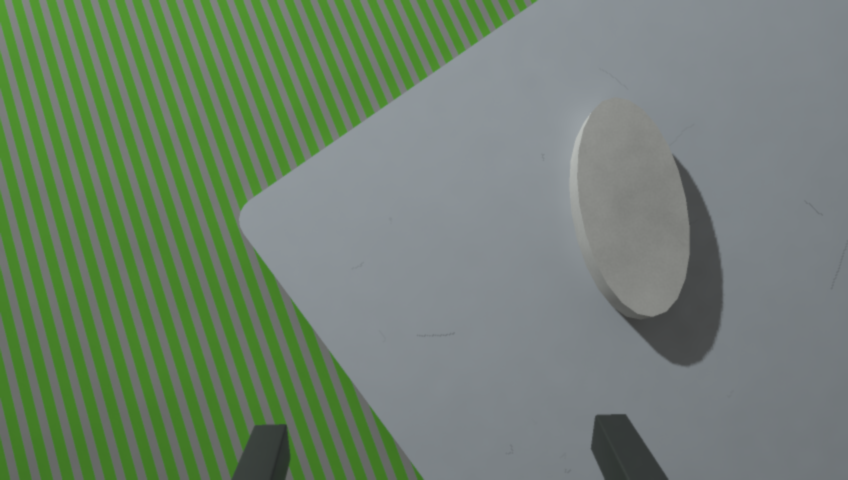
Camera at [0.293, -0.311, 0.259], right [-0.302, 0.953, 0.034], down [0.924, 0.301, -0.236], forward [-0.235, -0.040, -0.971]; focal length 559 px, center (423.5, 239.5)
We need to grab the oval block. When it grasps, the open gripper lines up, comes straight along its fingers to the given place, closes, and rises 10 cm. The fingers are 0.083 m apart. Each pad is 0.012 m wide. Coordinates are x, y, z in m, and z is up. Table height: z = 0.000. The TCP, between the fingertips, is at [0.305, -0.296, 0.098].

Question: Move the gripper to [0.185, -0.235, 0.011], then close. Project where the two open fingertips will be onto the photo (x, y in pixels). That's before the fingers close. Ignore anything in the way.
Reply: [543, 203] and [716, 200]

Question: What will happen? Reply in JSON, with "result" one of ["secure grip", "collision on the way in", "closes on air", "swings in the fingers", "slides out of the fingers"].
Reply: {"result": "secure grip"}

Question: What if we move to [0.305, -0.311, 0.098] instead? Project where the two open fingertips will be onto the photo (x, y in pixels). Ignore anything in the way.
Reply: [236, 424] and [540, 415]

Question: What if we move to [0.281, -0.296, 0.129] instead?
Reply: [299, 353] and [658, 344]

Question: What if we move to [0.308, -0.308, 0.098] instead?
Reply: [243, 440] and [549, 431]

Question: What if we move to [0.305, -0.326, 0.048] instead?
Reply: [237, 399] and [468, 393]

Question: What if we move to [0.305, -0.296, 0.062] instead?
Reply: [310, 429] and [557, 422]
